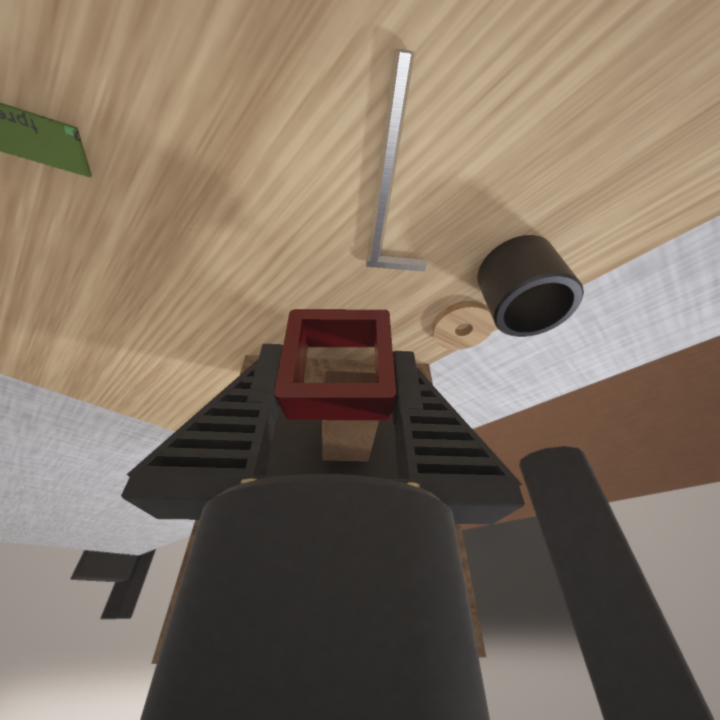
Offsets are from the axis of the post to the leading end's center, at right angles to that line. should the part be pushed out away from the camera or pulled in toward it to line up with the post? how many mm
pulled in toward the camera, 4.4 mm

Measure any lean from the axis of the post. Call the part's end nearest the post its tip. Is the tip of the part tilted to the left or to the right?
The tip is tilted to the right.

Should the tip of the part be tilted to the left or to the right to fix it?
The tip should be tilted to the left.

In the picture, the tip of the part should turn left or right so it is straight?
left

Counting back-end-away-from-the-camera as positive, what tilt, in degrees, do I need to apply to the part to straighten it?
5 degrees

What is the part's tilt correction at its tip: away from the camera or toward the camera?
The tip needs 5° toward the camera.

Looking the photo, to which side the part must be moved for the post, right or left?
Right

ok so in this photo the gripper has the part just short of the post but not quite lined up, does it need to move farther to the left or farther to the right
farther to the right

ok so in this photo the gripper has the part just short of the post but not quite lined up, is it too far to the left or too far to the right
too far to the left
